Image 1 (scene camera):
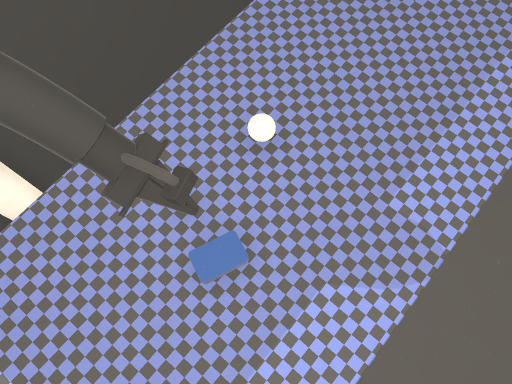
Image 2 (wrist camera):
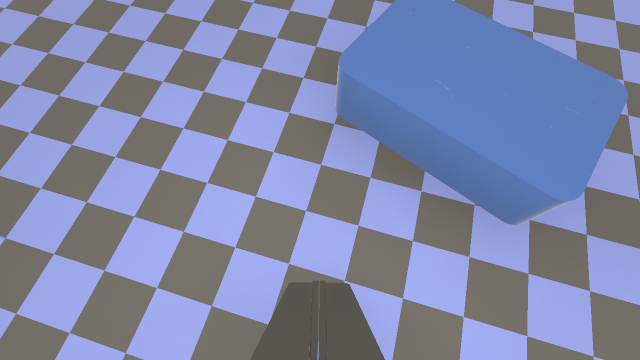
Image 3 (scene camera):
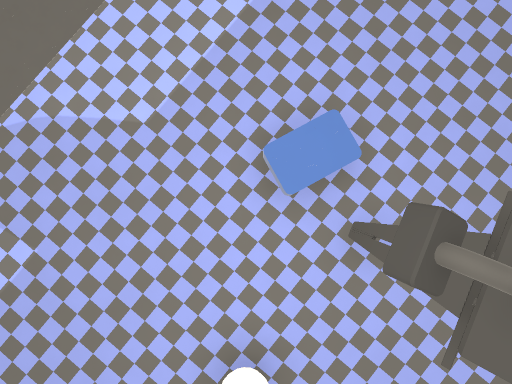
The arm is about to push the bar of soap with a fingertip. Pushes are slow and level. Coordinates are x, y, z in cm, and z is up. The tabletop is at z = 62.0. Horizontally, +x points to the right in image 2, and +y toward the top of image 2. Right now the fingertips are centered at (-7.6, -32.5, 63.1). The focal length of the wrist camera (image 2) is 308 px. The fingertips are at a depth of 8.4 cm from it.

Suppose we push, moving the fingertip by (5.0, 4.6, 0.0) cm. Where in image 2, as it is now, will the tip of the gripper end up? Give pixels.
(470, 145)

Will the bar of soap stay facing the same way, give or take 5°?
No.

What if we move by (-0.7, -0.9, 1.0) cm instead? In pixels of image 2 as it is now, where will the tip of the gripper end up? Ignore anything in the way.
(289, 331)
